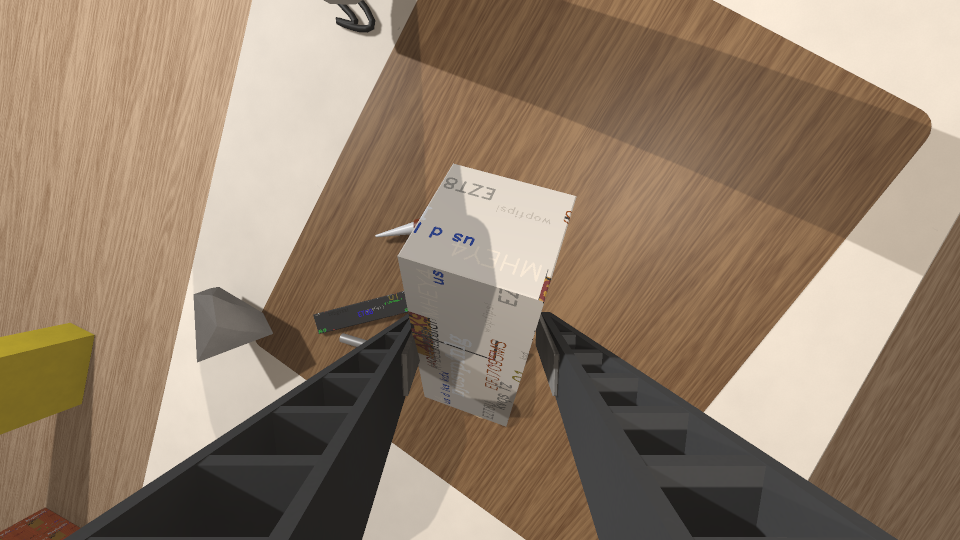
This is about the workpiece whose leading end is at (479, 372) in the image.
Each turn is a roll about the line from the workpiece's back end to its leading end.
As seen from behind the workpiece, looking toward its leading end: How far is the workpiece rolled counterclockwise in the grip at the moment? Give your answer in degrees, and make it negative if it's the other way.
-19
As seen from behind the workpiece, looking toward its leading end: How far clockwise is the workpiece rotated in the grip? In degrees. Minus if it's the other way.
+19
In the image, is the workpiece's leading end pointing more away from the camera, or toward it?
away
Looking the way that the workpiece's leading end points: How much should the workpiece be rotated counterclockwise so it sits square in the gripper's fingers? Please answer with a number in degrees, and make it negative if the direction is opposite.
+19
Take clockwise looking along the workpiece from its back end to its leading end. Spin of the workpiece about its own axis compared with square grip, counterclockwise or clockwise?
clockwise
